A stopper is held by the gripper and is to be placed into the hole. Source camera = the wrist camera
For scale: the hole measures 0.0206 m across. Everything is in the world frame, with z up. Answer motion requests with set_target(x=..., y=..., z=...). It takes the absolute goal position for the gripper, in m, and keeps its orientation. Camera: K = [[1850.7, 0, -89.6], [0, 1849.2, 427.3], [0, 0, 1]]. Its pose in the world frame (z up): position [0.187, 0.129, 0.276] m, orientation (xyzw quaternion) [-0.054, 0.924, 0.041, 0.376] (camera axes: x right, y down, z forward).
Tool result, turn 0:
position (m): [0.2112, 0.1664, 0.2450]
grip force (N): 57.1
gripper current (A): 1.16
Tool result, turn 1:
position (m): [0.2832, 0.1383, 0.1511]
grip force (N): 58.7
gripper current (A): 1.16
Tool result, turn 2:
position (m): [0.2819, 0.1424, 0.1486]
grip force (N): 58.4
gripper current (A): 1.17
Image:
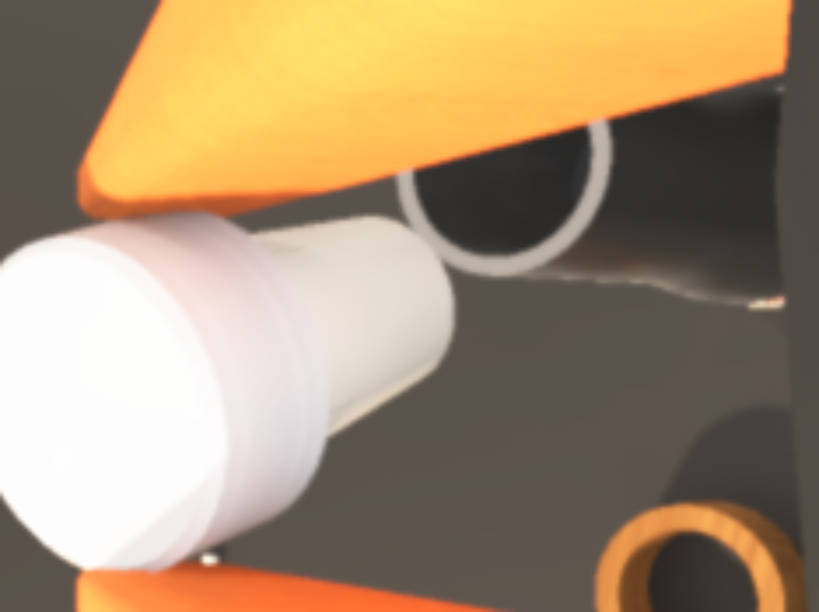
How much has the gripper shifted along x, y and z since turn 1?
[-0.0013, 0.0041, -0.0025]
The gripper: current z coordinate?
0.1486
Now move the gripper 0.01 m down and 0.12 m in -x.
set_target(x=0.1619, y=0.1424, z=0.1386)
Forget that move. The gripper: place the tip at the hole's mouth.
set_target(x=0.2871, y=0.1273, z=0.1175)
